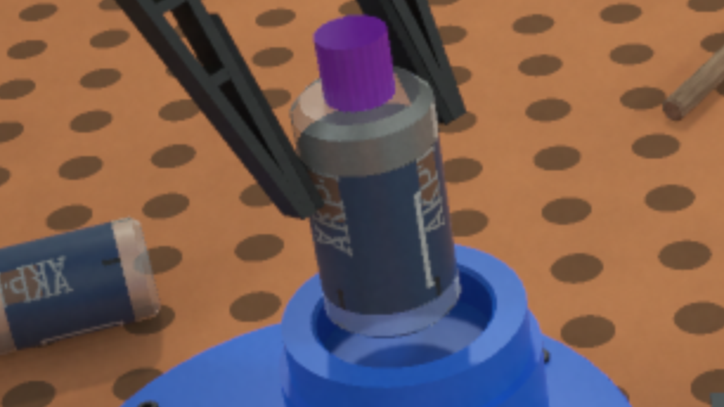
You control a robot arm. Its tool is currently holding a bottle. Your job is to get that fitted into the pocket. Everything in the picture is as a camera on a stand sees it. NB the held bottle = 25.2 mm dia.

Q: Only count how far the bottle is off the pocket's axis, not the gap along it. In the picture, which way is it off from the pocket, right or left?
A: left
